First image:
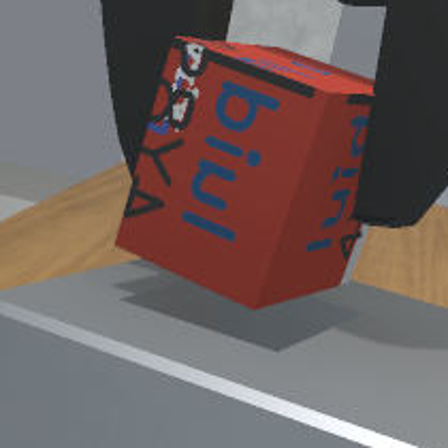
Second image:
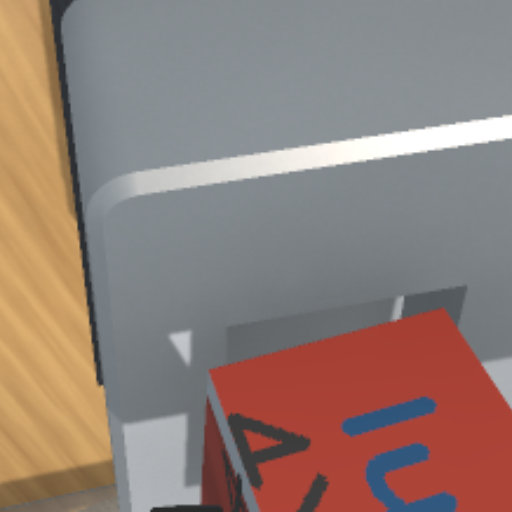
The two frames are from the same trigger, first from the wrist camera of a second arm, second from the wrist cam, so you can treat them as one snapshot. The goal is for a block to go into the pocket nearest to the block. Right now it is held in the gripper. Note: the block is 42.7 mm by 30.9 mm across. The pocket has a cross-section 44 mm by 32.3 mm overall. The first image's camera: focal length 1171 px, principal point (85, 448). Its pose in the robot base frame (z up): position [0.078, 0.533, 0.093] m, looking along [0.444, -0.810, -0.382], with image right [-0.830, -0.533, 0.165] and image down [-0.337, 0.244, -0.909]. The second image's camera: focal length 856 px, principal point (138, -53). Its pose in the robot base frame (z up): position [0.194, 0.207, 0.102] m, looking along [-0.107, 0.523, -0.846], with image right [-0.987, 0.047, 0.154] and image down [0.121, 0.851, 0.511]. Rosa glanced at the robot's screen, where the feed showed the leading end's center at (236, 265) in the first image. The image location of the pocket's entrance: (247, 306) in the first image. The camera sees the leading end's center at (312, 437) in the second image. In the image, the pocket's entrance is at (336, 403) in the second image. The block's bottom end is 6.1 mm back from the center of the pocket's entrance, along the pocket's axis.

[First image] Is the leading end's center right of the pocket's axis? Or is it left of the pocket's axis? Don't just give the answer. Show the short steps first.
Leading end at (236, 265), pocket at (247, 306)
Gap along the axis ≈ 6.1 mm
Pushed straight in, it lands at (229, 295)
Its miss has a component of 19.8 px left
Scale that way ≈ 5.15 px/mm
Offset = 19.8 / 5.15 = 3.8 mm
Answer: Left
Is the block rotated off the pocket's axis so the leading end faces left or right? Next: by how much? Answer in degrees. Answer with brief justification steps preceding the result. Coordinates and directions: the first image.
Leading end at (236, 265)
30 mm back along its center line: (287, 114)
If it were straight, that would be at (270, 109)
The difference has a component of 17.0 px right
At about 5.42 px/mm, that's 17.0 / 5.42 = 3.1 mm
Its back end leans asin(3.1 / 30) = 6° that way, so its leading end points left
Answer: 6° left
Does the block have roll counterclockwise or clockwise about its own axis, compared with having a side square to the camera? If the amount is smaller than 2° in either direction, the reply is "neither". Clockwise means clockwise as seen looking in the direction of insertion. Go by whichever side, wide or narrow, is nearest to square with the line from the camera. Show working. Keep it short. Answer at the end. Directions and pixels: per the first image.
Across its leading end, its midline runs from (172, 236) to (304, 296)
Square to the camera, that would run from (161, 241) to (312, 289)
So it's rolled about 24° clockwise
Answer: Clockwise
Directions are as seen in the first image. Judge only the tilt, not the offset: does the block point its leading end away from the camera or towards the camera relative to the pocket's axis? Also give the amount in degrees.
2° away
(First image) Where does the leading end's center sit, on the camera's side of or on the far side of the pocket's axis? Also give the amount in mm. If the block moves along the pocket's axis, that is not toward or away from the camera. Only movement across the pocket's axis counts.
6.1 mm to the far side
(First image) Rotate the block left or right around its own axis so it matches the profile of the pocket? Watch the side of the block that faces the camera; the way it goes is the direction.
Right
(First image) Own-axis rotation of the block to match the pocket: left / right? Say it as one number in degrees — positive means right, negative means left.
3
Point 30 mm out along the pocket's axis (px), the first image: (283, 150)
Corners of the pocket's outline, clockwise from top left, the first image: (118, 299), (223, 270), (364, 313), (277, 352)
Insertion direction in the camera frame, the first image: [-0.16, 0.91, 0.38]
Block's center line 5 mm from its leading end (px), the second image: (329, 475)
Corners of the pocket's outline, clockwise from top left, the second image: (226, 326), (467, 285), (424, 464), (224, 503)
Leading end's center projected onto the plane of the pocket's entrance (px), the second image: (297, 393)
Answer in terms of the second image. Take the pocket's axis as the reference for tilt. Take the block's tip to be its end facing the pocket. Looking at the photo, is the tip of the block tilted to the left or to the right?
To the left.
